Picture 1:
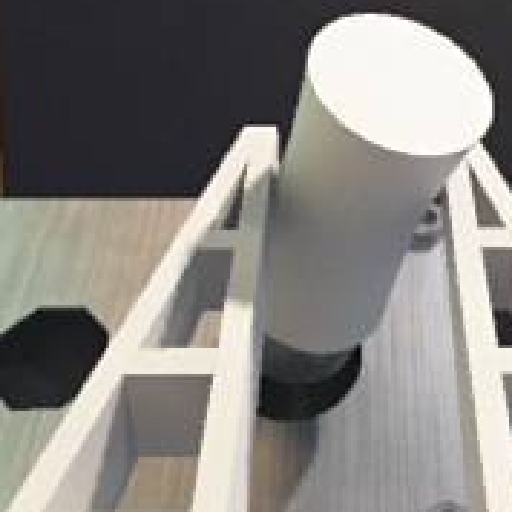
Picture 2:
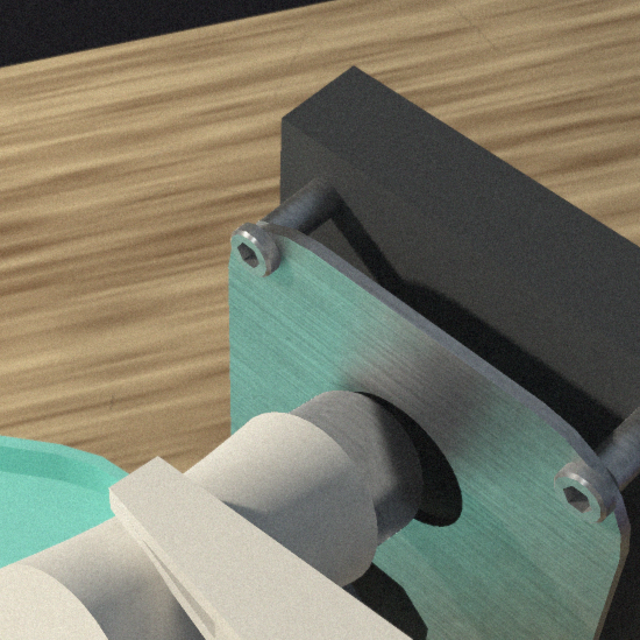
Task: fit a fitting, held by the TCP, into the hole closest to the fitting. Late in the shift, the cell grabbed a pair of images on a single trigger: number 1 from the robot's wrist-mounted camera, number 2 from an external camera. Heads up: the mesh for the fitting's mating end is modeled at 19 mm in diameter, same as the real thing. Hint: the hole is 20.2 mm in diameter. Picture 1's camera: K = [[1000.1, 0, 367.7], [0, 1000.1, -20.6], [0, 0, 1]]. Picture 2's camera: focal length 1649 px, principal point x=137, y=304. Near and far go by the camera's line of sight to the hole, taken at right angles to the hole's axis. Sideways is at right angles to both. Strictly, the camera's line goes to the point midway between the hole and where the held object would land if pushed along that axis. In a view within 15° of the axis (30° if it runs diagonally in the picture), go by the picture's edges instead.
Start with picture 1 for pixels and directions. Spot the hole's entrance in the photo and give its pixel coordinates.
x=292, y=355
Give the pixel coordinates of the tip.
x=290, y=324
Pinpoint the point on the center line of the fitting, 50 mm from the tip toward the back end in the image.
x=399, y=85
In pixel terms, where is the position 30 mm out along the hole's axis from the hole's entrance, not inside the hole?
x=283, y=219
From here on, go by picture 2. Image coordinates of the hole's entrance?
x=397, y=459
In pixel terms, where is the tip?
x=362, y=459
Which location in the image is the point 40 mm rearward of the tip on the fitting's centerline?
x=130, y=613
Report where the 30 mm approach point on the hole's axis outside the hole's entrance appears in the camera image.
x=222, y=615
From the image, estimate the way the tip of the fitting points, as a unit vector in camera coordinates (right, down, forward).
[0.71, -0.35, 0.61]
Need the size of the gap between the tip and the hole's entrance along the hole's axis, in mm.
2.8 mm
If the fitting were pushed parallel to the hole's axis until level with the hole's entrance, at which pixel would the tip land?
x=378, y=446
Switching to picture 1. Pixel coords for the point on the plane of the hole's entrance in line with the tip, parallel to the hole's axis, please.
x=291, y=336
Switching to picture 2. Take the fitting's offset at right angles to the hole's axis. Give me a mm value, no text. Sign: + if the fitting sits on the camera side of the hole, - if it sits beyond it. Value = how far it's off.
-1.4
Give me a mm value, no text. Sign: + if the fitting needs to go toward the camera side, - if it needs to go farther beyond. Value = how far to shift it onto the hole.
1.4
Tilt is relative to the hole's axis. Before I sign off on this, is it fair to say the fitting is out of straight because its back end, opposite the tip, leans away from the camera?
No
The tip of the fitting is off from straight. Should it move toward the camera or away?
toward
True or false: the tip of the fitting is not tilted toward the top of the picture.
True
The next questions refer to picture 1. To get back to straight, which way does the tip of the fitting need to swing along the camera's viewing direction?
Toward the camera
